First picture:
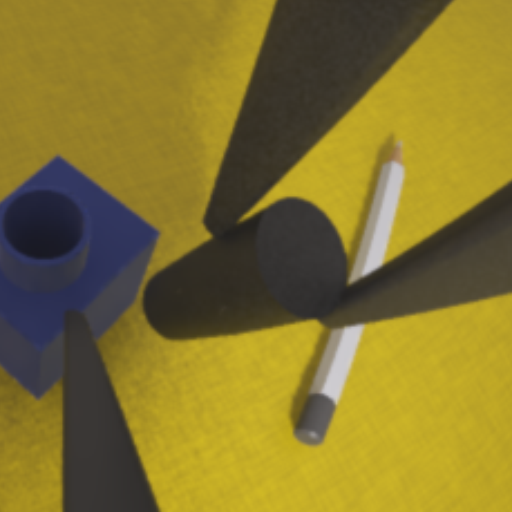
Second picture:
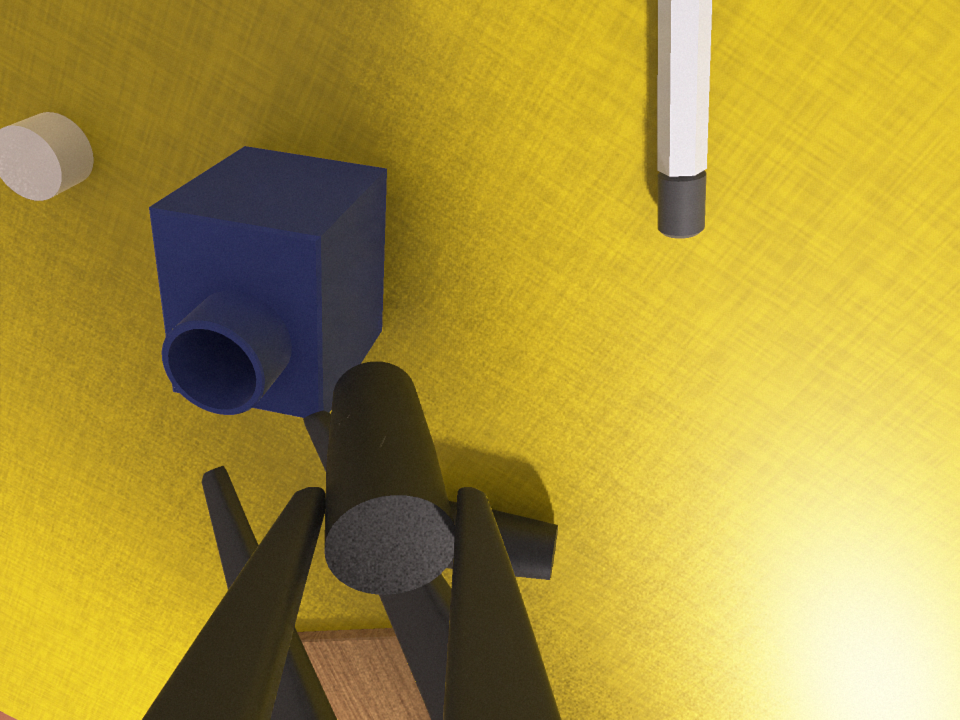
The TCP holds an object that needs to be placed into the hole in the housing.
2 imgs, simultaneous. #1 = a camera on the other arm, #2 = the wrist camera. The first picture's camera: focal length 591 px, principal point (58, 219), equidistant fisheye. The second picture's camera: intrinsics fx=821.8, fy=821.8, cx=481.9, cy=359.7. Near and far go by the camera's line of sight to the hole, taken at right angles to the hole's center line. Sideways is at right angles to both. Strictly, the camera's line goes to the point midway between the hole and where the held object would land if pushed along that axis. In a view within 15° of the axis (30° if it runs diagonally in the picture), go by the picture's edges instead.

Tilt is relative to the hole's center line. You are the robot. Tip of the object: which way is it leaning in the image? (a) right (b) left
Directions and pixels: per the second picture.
b
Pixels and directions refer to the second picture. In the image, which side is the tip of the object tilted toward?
Left
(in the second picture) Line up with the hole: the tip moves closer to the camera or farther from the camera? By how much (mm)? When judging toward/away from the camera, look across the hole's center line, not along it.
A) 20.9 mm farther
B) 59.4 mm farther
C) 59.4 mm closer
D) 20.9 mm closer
A
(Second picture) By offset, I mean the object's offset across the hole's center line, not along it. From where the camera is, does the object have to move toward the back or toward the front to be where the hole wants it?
back
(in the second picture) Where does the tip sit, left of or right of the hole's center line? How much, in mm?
right, 28.0 mm
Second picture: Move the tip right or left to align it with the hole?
left
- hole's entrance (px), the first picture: (43, 223)
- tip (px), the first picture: (175, 304)
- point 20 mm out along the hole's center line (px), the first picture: (46, 170)
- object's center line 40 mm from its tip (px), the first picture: (302, 257)
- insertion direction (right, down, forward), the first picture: [-0.05, 0.53, 0.84]
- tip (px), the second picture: (374, 396)
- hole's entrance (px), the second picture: (212, 370)
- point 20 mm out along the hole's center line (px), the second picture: (158, 427)
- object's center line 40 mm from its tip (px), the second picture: (391, 544)
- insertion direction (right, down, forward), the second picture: [0.20, -0.50, 0.84]
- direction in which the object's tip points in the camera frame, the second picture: [-0.17, -0.51, 0.84]
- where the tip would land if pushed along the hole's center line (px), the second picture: (379, 388)
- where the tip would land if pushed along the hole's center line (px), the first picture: (172, 309)
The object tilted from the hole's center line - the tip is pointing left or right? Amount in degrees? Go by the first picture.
left, 20°
